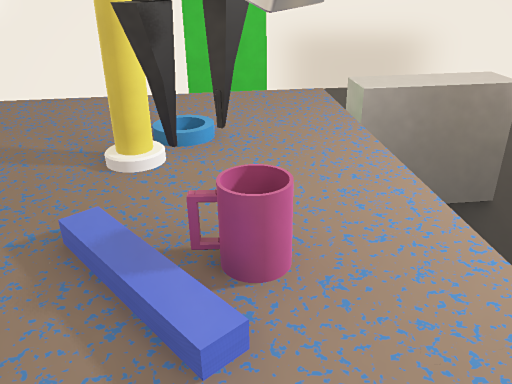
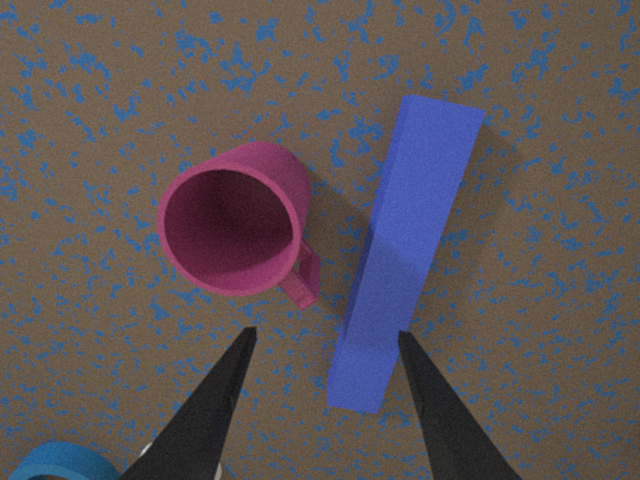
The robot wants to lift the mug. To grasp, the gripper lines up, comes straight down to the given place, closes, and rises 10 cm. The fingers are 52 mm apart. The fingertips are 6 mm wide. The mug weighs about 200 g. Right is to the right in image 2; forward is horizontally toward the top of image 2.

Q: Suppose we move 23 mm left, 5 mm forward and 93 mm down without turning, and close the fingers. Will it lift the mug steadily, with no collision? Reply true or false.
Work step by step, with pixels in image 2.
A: Open fingertips: (250, 231) and (333, 233)
Their height above the table: 49 mm
Way in: clear.
The fingers overlap it by 42 mm from their tips.
Width at the pads: 8 mm
Once gripped, the pads press on it head-on.
Weight: about 200 g
Center of mass: (258, 213), 28 mm horizontally from the middle of where it's gripped
The pads can hold that.
Answer: true
